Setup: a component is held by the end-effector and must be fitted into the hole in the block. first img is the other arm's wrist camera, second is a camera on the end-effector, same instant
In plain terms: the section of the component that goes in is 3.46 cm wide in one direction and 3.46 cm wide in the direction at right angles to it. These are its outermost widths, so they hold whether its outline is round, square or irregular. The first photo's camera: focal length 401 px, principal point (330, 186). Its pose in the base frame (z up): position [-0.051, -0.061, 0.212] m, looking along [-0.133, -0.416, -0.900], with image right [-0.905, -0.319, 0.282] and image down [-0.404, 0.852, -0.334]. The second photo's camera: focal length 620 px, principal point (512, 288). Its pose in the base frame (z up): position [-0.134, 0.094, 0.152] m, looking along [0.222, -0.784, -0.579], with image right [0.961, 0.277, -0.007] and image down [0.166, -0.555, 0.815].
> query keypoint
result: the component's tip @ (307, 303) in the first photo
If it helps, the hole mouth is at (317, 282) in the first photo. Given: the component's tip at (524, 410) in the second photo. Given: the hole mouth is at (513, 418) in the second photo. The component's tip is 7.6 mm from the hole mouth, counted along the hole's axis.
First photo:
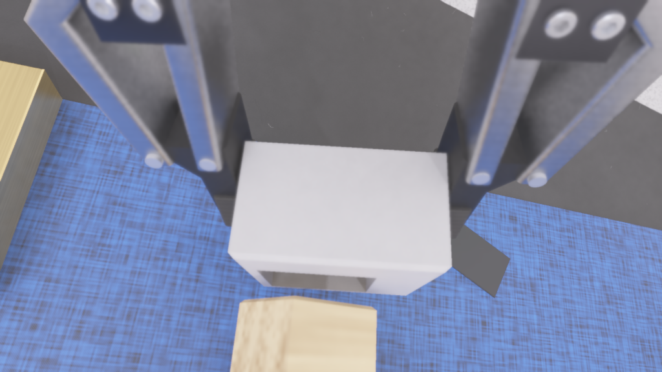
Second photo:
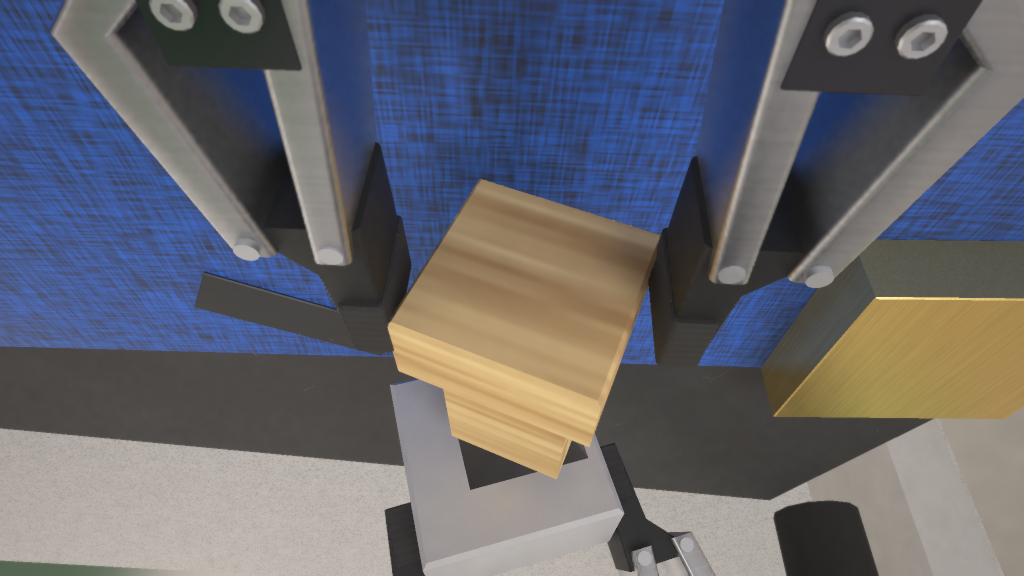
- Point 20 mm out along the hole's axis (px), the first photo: (313, 341)
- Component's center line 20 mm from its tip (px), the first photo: (302, 364)
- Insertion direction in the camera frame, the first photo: [0.06, -0.93, 0.36]
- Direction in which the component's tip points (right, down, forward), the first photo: [0.06, -0.93, 0.36]
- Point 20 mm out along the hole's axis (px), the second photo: (514, 391)
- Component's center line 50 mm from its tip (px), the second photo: (529, 327)
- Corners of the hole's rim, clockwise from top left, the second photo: (444, 381), (551, 355), (588, 458), (470, 490)
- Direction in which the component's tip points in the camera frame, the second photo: [-0.01, 0.58, 0.81]
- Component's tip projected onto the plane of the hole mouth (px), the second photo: (524, 419)
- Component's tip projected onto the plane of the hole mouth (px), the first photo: (308, 281)

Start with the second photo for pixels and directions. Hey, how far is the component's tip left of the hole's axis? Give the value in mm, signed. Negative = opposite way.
-3.5

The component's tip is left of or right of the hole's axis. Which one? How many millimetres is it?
Right, 3.5 mm

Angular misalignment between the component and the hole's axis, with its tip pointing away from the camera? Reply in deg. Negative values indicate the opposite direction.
0

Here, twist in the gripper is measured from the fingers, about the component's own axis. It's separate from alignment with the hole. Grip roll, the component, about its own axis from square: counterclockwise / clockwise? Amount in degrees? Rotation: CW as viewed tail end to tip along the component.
Clockwise, 20 degrees
